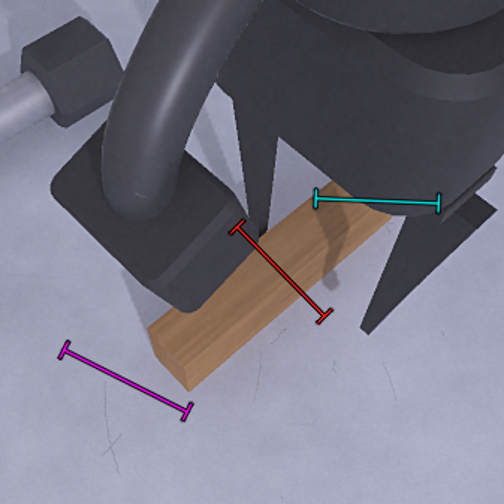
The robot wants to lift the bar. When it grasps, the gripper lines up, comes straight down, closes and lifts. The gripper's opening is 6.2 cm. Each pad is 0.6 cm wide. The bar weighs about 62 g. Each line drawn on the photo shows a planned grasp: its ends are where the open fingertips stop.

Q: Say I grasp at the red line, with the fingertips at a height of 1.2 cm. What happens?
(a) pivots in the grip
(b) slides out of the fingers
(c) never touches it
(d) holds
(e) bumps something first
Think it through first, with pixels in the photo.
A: Open fingertips: (237, 226) and (324, 316)
Way in: clear.
The fingers overlap it by 2.0 cm from their tips.
Width at the pads: 2.3 cm
Once gripped, the pads press on it head-on.
Weight: about 62 g
Center of mass: (282, 267), 0.1 cm horizontally from the middle of where it's gripped
The pads can hold that.
Answer: d
